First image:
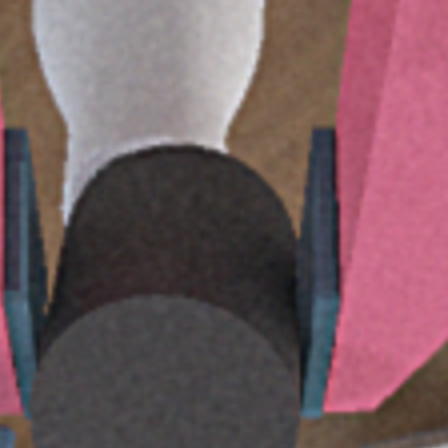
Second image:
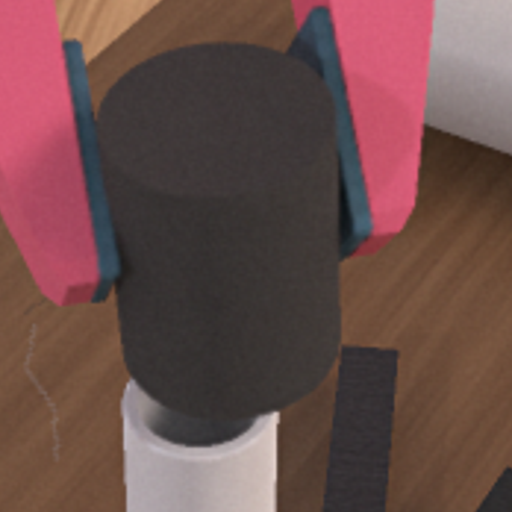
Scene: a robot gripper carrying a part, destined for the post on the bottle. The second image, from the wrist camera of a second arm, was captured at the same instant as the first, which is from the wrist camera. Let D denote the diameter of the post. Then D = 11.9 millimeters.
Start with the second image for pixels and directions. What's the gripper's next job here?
Tilt the part's rear end 3° to the right, pivoting on its leading end. Shift the part 2 mm to the left. Then push it straight on.
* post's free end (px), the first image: (146,217)
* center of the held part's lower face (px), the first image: (180,257)
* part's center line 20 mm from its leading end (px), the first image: (165,403)
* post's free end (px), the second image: (200,399)
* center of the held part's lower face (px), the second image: (232,339)
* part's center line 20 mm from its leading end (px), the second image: (218,139)
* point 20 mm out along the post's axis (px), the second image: (198,205)
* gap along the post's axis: 6 mm
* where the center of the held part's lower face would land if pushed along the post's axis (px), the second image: (231,395)
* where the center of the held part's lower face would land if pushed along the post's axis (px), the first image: (179,220)
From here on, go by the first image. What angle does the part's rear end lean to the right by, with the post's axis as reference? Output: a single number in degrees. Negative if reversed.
-3
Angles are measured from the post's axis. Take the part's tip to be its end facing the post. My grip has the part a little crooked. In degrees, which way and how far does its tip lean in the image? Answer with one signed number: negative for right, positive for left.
-3°
